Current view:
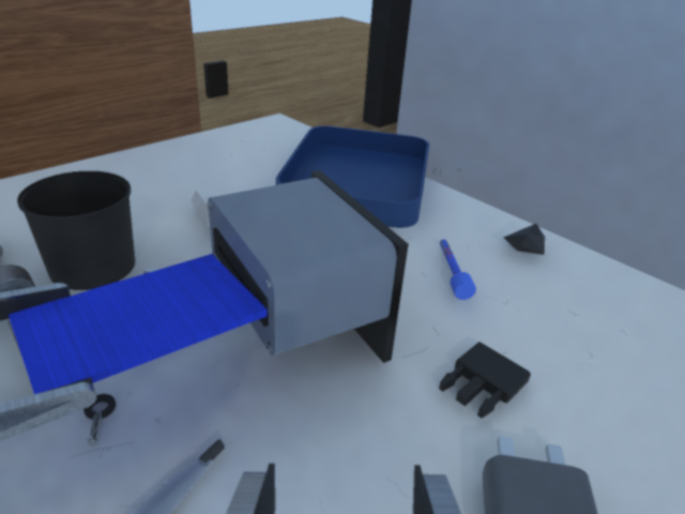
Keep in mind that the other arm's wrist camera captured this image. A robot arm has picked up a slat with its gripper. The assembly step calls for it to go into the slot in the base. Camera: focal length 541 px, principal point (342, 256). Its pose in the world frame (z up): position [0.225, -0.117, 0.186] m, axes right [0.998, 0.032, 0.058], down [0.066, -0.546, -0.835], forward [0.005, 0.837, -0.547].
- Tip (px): (237, 282)
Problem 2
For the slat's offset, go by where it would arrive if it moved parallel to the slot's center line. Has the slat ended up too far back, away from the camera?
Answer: No
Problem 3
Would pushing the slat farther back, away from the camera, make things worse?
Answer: No
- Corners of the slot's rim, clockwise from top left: (217, 242), (259, 303), (259, 310), (217, 248)
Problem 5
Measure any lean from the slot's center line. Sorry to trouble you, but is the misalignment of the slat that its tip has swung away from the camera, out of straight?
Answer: Yes
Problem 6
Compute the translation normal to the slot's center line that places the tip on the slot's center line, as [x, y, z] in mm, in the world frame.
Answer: [-5.6, 9.1, -2.7]
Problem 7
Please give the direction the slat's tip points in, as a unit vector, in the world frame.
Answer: [0.79, 0.61, 0.00]
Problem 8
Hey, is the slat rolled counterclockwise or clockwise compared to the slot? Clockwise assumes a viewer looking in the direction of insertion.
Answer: Counterclockwise
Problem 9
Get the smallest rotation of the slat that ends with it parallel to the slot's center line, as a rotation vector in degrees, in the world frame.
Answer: [0, 0, -6]
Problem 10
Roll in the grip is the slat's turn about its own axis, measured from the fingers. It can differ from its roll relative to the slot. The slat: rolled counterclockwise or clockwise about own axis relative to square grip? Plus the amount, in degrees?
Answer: 4.2° counterclockwise
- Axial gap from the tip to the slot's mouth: 3.3 mm
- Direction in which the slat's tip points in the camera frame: [0.81, -0.28, 0.52]
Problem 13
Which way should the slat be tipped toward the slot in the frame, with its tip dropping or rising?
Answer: dropping
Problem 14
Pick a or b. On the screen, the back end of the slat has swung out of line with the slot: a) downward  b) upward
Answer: a
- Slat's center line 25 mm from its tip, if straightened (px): (187, 295)
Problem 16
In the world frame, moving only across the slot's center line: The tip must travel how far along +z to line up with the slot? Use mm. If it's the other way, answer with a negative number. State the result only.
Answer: -2.7
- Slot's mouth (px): (236, 273)
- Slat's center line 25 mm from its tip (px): (189, 298)
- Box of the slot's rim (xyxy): [217, 242, 259, 310]
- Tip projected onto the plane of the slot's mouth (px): (244, 280)
